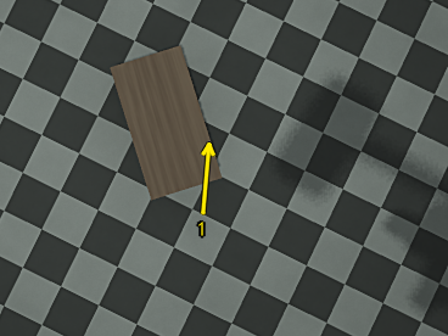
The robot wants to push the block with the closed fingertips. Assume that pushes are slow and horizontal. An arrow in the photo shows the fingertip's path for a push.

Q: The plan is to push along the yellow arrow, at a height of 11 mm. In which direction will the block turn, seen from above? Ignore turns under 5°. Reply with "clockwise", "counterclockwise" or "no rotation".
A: counterclockwise
